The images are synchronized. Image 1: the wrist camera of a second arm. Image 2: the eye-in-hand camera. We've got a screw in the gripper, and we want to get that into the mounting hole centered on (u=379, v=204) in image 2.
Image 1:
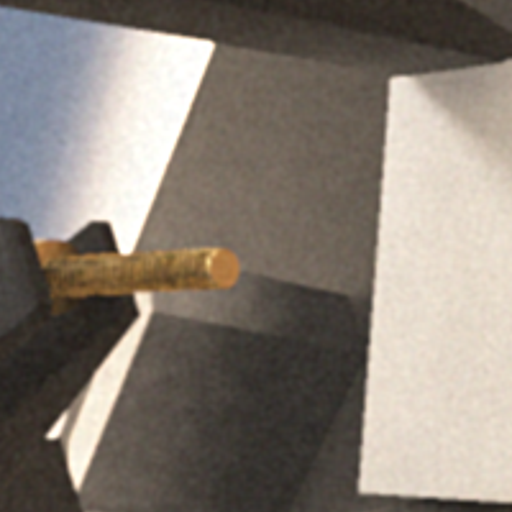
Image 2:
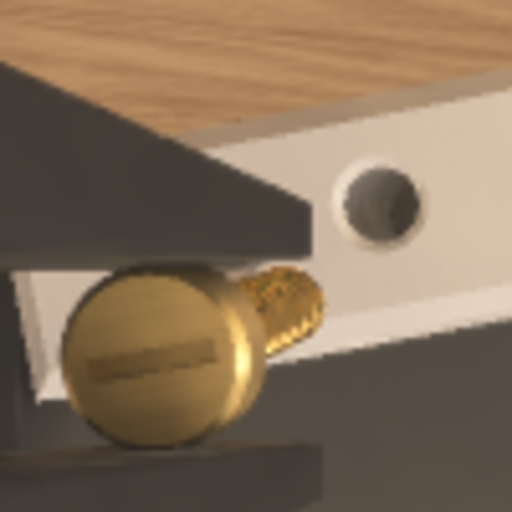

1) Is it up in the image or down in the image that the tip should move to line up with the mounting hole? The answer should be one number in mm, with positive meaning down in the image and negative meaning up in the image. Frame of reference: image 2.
-9
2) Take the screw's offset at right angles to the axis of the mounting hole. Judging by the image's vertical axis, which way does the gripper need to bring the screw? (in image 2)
Up
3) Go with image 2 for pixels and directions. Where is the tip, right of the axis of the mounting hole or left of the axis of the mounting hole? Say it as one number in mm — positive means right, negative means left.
-2
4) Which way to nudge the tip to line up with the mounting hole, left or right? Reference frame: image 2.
Right
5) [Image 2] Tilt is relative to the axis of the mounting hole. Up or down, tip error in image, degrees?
Up 5°
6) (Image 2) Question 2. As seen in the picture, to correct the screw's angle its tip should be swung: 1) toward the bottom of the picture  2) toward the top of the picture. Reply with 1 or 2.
1
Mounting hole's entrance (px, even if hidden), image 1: (426, 244)
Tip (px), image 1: (224, 268)
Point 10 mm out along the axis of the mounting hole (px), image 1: (372, 247)
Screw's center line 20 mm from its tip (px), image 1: (122, 273)
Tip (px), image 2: (286, 304)
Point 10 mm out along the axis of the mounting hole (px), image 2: (358, 198)
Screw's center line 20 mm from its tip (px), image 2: (226, 329)
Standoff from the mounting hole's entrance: 30 mm
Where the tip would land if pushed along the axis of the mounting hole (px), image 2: (359, 307)
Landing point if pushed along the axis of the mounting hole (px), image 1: (379, 259)
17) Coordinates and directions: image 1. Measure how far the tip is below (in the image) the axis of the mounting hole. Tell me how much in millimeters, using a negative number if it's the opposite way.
2
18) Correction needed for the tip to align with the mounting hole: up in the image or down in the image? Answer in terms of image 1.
Up
